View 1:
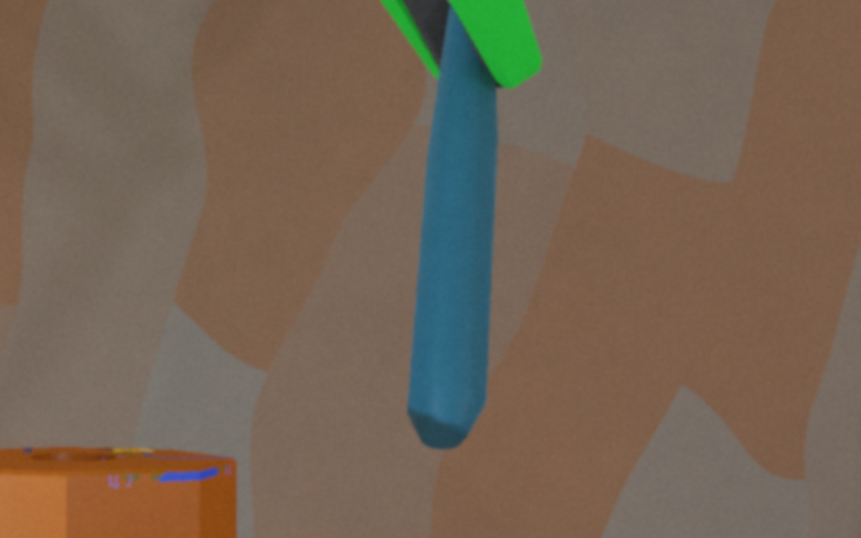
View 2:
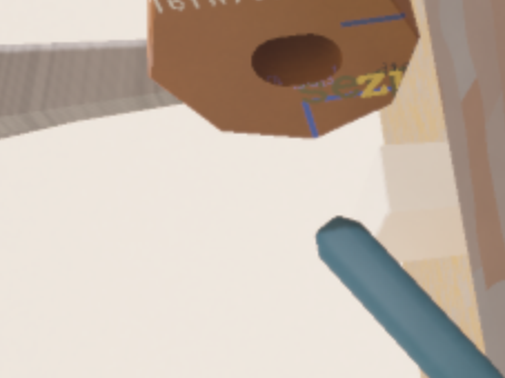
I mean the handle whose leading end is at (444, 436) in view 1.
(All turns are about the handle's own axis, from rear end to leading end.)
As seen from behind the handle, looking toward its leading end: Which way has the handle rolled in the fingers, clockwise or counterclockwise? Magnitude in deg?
clockwise, 9.8 degrees
